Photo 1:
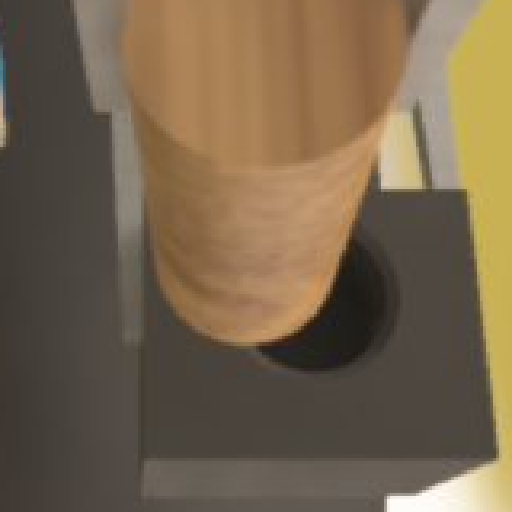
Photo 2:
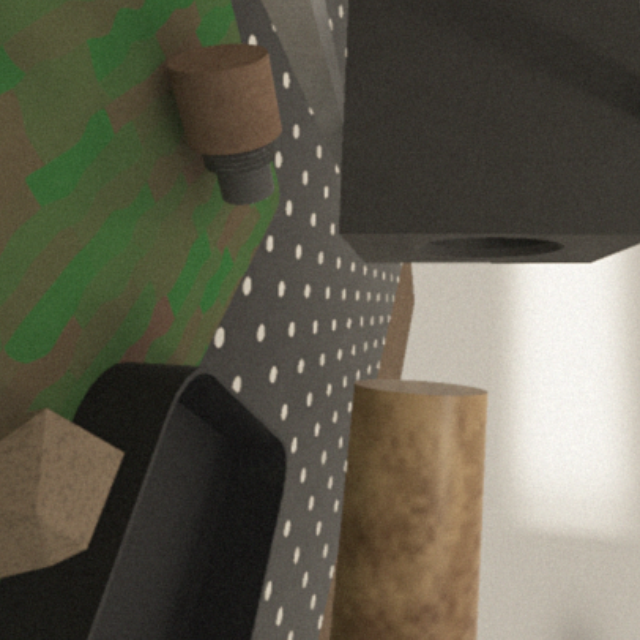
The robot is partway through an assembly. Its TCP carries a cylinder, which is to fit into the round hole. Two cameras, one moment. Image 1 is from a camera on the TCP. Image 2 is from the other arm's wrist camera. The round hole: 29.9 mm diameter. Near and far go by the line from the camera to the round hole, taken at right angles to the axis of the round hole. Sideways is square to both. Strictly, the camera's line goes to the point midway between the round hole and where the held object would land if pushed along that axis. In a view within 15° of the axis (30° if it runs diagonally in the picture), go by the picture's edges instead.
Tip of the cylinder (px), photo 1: [244, 255]
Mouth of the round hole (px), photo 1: [310, 292]
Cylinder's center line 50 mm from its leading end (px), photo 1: [254, 143]
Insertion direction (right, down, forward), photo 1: [-0.01, 0.39, 0.92]
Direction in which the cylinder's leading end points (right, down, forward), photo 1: [0.06, 0.39, 0.92]
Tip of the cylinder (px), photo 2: [421, 386]
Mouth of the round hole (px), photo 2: [489, 248]
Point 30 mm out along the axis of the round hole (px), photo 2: [492, 385]
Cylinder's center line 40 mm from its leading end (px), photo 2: [406, 592]
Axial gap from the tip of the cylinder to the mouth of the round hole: 30.5 mm
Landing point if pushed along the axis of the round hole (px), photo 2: [422, 249]
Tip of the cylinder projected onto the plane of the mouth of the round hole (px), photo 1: [229, 301]
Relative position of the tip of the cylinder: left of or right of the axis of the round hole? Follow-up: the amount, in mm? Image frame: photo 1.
Left, 13.3 mm
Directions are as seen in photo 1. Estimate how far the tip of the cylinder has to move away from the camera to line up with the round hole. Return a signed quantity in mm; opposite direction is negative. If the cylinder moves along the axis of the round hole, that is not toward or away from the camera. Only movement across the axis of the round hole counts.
8.5
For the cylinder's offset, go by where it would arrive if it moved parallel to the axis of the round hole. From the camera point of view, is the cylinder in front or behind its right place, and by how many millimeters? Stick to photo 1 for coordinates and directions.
In front, 8.5 mm
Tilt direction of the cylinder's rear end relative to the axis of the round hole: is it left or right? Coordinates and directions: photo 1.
Left
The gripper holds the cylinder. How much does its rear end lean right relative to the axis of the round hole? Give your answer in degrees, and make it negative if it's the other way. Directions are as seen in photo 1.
-3
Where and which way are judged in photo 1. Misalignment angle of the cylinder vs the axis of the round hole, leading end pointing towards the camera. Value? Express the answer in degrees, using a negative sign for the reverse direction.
-2
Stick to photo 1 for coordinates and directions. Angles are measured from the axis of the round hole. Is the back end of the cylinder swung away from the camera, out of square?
No
